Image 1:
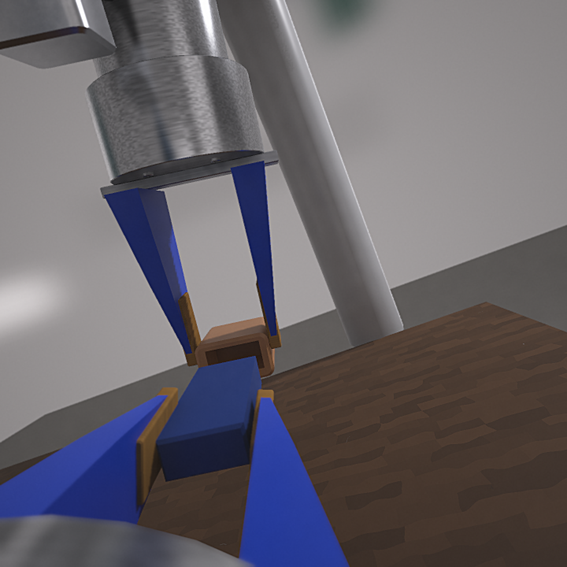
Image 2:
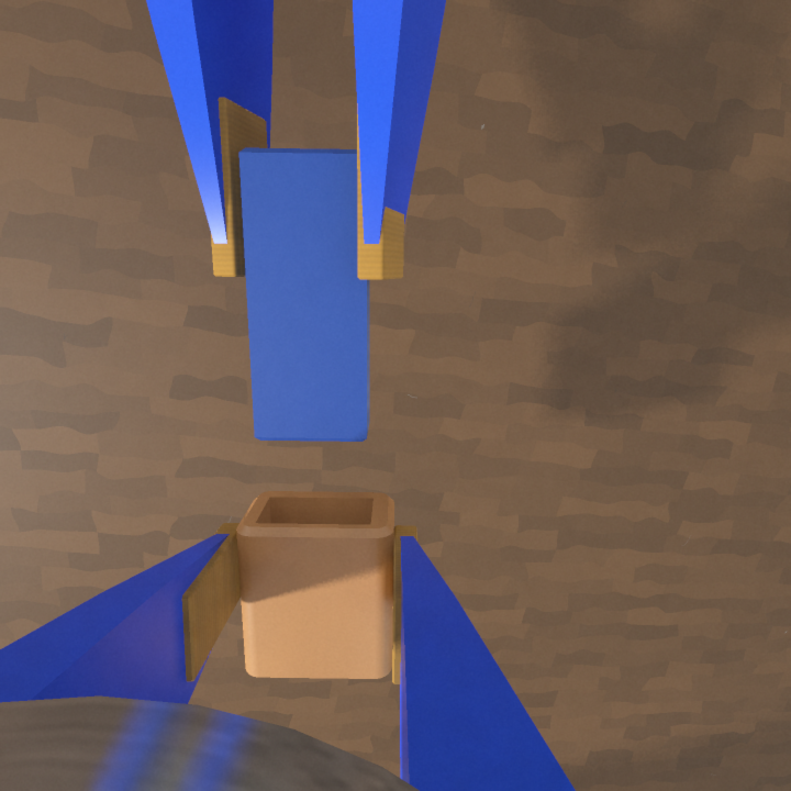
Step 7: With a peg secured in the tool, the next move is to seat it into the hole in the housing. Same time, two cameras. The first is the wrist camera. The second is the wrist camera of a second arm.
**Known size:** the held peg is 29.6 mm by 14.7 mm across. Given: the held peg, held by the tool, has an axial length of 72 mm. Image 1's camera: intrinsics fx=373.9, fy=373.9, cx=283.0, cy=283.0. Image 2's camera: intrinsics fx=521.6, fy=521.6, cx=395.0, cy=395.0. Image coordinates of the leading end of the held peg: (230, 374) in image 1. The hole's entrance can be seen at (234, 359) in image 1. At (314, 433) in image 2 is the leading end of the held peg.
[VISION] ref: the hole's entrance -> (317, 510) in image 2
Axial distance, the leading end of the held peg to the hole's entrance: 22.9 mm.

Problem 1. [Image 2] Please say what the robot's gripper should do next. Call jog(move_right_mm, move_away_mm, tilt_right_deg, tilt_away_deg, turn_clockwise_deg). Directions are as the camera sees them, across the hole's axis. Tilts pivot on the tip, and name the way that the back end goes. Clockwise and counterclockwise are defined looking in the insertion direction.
jog(0.2, -0.4, 0, 0, 0)
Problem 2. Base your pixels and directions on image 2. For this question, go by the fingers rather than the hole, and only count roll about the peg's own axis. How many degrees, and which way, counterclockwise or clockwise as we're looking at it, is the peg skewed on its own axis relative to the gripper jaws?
14 degrees counterclockwise
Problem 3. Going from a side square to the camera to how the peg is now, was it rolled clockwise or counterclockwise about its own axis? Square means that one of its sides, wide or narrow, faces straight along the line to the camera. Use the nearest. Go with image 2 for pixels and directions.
clockwise
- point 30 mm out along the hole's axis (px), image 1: (228, 379)
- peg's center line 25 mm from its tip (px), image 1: (223, 394)
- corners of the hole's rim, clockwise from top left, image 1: (204, 351), (258, 340), (264, 367), (211, 378)
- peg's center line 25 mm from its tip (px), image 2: (312, 344)
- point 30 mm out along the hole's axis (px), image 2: (315, 409)
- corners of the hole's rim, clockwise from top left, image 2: (269, 497), (373, 498), (370, 524), (255, 523)
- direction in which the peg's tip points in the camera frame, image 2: [-0.01, 0.97, 0.24]
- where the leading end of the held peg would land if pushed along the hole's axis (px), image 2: (316, 509)
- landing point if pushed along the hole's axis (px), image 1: (235, 360)
